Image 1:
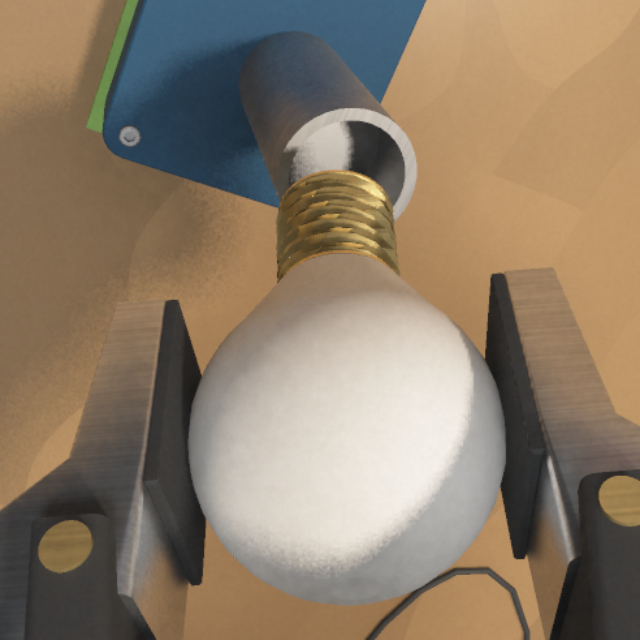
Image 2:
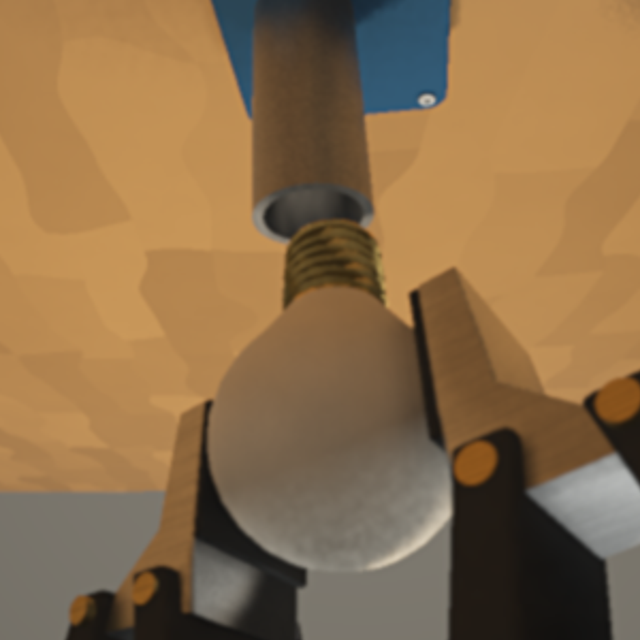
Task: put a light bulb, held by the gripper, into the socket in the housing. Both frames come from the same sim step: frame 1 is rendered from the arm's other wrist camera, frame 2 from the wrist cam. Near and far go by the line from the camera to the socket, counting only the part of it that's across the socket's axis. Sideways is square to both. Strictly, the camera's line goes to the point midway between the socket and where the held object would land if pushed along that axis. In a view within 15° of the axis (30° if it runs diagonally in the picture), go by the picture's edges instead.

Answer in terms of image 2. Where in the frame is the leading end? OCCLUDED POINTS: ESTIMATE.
(332, 254)
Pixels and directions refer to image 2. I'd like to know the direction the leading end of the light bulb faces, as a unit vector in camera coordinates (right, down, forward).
[-0.06, -0.72, 0.69]
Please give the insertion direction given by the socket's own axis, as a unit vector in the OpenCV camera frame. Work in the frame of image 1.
[-0.22, -0.44, 0.87]
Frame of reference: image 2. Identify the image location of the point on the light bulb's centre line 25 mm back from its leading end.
(337, 365)
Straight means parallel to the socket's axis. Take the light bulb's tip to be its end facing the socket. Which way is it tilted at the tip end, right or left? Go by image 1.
right
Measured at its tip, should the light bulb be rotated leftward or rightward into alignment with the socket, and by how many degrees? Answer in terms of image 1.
Leftward, 16°
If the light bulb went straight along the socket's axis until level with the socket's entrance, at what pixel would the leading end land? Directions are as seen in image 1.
(322, 186)
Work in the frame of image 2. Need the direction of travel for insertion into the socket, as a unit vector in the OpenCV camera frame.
[-0.08, -0.92, 0.39]
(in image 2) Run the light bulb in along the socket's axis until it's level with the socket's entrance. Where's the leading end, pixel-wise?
(329, 207)
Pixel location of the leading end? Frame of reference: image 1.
(334, 211)
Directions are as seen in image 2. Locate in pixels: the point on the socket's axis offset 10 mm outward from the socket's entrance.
(316, 265)
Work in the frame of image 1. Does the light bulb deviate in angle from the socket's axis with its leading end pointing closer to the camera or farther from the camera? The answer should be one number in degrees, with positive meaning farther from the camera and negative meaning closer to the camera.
-13
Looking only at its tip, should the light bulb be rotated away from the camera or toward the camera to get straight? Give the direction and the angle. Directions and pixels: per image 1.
Away from the camera, 13°
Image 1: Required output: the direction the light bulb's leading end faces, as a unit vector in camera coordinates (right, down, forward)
[-0.06, -0.72, 0.69]
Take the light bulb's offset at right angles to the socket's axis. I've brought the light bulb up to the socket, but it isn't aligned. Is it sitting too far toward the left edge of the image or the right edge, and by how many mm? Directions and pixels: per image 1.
The left edge, 4.1 mm
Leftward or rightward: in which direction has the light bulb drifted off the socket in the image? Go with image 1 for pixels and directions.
Leftward
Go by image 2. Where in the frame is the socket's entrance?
(313, 216)
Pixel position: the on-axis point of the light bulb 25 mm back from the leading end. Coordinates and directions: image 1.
(342, 346)
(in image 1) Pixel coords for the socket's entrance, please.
(347, 178)
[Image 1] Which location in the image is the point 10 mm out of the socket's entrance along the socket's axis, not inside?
(362, 202)
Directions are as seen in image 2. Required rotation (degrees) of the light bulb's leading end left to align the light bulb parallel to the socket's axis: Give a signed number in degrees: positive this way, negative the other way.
1
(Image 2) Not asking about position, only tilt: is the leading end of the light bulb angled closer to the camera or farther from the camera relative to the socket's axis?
Farther
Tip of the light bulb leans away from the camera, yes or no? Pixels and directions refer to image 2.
Yes
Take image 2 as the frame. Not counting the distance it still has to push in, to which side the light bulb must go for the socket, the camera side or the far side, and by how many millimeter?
To the far side, 2.9 mm.
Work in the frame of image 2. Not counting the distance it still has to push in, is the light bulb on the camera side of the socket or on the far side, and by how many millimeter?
On the camera side, 2.9 mm.
